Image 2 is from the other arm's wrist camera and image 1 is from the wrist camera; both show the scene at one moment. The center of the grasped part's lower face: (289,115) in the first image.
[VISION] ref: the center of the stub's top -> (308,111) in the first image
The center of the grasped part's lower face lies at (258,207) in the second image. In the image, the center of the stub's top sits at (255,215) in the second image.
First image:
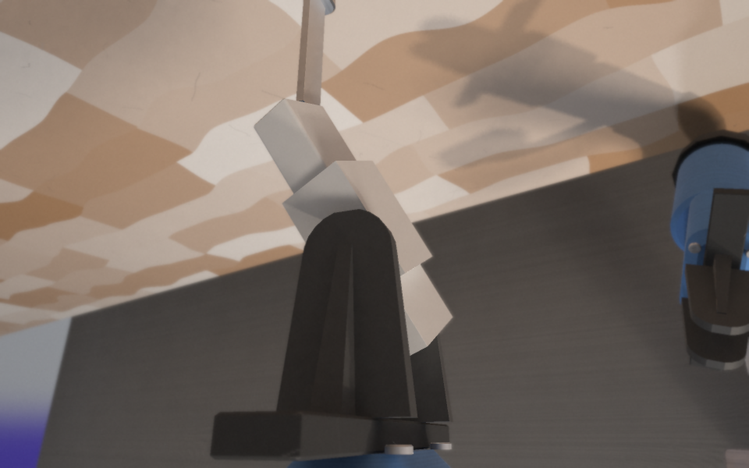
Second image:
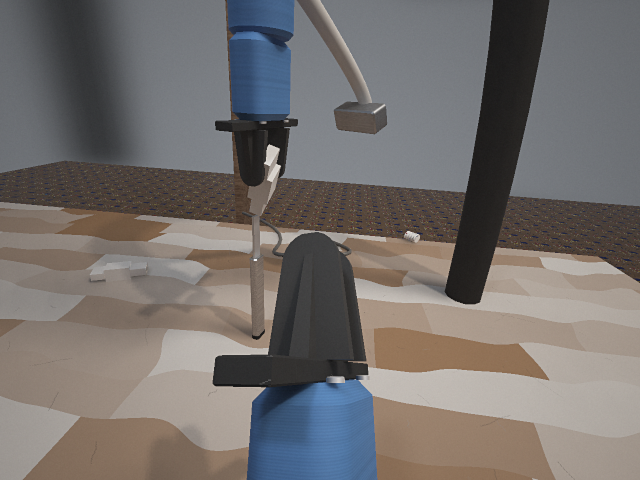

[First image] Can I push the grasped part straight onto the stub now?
Not yet. Swing the grasped part's back end 34 degrees to the left and 9 degrees toward the viewer, pivoting on its leading end. Turn it 12 degrees clockwise, as seen from its back end. Shift the grasped part 5 mm to the right and 6 mm away from the viewer. Then guide it straight on.

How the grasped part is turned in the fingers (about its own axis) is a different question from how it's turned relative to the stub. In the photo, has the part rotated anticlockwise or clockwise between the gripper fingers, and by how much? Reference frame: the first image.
It has rotated 18° anticlockwise between the fingers.

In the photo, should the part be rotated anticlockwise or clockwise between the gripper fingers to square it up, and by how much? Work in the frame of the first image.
It should be rotated 18° clockwise between the fingers.
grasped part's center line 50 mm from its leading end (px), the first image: (394,286)
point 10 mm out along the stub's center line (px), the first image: (306,143)
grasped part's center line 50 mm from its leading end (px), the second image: (266,168)
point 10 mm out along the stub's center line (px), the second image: (255,205)
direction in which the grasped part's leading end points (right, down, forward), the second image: [-0.28, 0.54, 0.80]
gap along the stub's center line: 6 mm
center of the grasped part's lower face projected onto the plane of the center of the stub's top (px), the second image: (258,213)
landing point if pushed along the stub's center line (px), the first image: (290,96)
